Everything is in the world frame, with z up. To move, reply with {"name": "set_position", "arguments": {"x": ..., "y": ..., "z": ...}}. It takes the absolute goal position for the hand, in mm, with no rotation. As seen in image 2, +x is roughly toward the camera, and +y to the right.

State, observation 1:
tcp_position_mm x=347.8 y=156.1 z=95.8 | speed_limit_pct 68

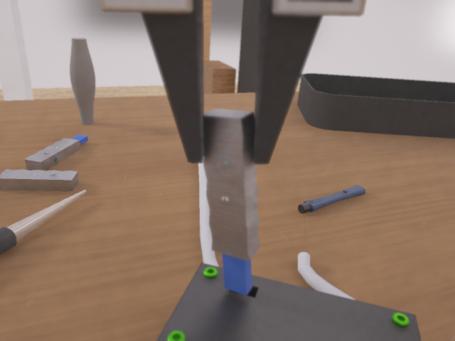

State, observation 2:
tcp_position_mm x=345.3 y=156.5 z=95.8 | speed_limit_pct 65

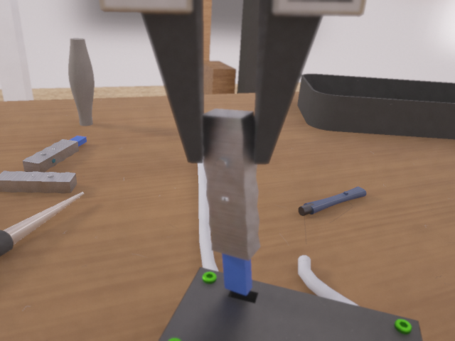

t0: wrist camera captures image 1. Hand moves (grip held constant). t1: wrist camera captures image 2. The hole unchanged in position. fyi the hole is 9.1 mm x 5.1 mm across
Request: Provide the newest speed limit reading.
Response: 65%
